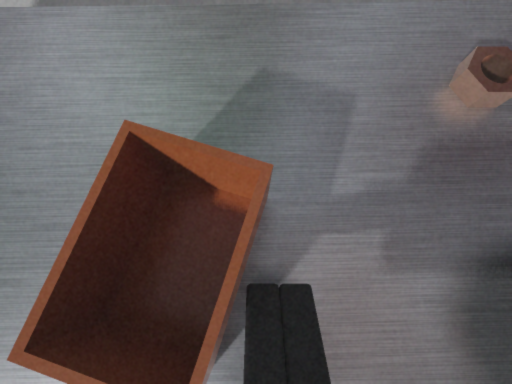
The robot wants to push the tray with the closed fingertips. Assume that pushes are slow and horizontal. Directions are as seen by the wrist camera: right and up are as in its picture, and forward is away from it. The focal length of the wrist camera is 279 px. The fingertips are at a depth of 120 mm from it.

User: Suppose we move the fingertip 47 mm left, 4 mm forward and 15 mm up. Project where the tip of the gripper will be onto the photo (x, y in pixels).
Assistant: (172, 254)

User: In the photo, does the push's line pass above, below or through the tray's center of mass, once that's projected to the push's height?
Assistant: Through it

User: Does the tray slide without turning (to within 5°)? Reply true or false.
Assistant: true
